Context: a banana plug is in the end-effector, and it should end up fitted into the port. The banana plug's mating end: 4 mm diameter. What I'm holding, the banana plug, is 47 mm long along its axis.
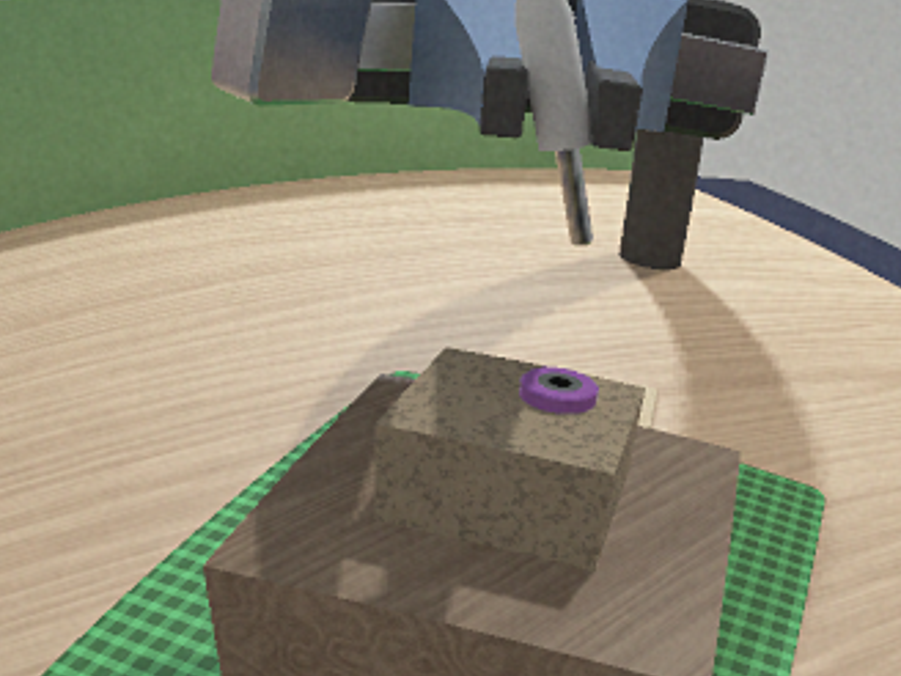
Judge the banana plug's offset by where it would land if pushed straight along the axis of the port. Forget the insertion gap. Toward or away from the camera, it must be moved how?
Away from the camera
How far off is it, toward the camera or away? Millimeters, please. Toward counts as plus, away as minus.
+2.1 mm
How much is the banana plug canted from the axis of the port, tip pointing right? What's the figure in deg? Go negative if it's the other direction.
16
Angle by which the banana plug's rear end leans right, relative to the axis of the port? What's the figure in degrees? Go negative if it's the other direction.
-16
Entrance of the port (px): [560, 382]
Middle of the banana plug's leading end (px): [582, 244]
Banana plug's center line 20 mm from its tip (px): [564, 133]
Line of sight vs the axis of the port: 66°
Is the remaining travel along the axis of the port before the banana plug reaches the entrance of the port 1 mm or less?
No
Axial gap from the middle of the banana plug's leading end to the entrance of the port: 28.1 mm
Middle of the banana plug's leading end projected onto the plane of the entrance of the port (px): [561, 387]
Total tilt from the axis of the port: 16°
